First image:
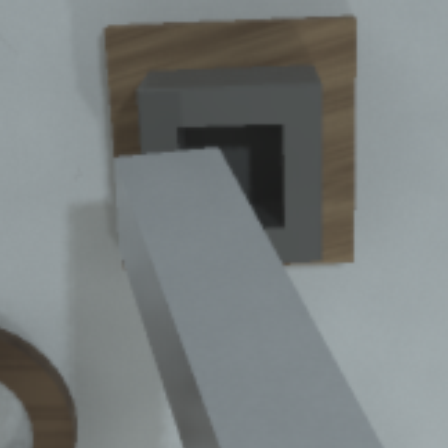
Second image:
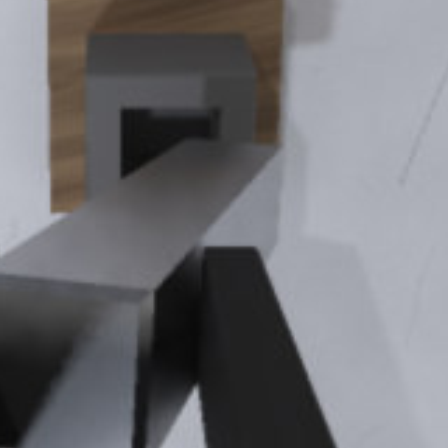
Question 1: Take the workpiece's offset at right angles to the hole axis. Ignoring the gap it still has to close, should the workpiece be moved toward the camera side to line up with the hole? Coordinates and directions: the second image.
Yes
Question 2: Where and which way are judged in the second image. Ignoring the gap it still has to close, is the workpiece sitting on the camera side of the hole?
No
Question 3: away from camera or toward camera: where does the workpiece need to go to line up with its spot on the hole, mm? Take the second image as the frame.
toward camera, 2 mm
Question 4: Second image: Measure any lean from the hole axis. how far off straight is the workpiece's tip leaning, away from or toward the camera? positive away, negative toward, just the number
+17°
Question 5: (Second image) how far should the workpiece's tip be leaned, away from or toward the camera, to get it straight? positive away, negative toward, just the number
-17°
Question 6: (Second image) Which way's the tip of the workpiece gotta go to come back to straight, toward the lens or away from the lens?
Toward
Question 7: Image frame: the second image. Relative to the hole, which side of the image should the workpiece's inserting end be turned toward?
Left
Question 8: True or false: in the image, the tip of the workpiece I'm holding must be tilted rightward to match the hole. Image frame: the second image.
False
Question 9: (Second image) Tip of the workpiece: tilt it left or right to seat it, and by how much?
Left by 12°
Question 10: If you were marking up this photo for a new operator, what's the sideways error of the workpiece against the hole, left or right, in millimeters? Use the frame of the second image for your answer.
Right, 9 mm
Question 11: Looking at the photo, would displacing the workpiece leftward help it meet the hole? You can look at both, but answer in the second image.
Yes
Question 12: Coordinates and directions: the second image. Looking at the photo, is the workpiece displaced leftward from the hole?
No
